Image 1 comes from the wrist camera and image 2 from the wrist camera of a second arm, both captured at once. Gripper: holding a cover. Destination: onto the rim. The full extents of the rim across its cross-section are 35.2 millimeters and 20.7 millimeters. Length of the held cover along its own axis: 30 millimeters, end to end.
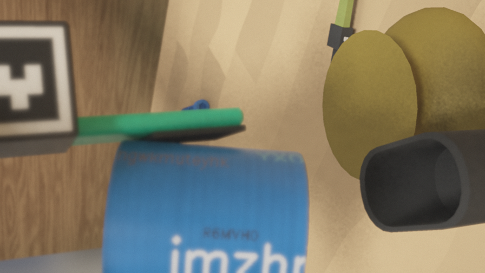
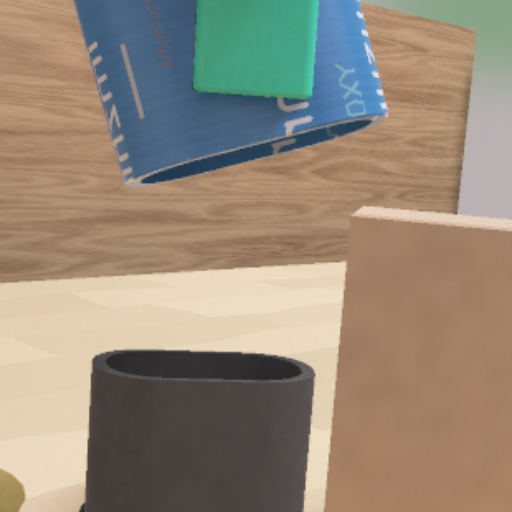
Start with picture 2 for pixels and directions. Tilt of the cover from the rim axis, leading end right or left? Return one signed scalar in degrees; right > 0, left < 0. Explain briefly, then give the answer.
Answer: Leading end at x=257, y=152
10 mm back along its center line: x=239, y=87
If it were straight, that would be at x=262, y=84
The difference has a component of 22.2 px left
At about 6.73 px/mm, that's 22.2 / 6.73 = 3.3 mm
Its tail end leans asin(3.3 / 10) = 19° that way, so its leading end points right
=> 19

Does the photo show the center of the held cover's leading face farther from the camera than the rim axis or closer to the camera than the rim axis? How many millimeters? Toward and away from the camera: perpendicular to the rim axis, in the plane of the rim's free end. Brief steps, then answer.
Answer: Picture 2: leading end at x=257, y=152, rim at x=205, y=365
Picture 1: leading end at x=286, y=223, rim at x=407, y=185
Let g be the gap along the axis, d the offset away from picture 2's camera, and s the offset to the right in picture 2
s ≈ 5.7 mm
In picture 2 it looks 32.3 mm out along the axis: 0.97 g + 0.23 d = 32.3
In picture 1 it looks 4.9 mm across the axis (down is positive): -0.99 d + 0.12 s = 4.9
Solving: g = 34.3 mm, d = -4.3 mm
=> 4.3 mm closer

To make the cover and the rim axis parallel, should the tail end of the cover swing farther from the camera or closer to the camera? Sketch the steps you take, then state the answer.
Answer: If it were straight, the cover would be seen about 89° from end-on
It's seen about 96° from end-on
Its tail end leans 96 - 89 = 7° farther from the camera, so its leading end points closer to the camera
=> closer

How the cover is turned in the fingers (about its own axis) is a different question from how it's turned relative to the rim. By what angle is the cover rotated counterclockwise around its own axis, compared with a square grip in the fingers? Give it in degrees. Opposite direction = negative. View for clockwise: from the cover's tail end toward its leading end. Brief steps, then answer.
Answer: Across its leading end, its midline runs from x=124, y=186 to x=386, y=119
Square in the fingers, that would run from x=124, y=186 to x=386, y=118
So it's rolled about 1° counterclockwise
=> 1

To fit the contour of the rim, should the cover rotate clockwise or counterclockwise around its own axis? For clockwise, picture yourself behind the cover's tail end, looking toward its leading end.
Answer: counterclockwise

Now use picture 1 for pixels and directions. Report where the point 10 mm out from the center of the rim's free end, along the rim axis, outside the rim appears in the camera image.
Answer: x=370, y=188

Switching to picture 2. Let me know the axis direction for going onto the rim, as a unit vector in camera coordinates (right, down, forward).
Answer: [-0.08, 0.98, 0.17]

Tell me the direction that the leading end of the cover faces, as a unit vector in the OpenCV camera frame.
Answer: [0.26, 0.96, 0.06]

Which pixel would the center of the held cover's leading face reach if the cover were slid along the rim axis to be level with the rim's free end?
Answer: x=240, y=373

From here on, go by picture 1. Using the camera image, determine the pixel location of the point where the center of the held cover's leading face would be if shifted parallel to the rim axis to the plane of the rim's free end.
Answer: x=426, y=205

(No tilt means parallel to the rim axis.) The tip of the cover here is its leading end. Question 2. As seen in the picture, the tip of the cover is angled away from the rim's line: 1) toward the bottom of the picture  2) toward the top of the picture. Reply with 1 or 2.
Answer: 1

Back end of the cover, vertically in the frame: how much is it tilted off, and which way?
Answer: 10°, up
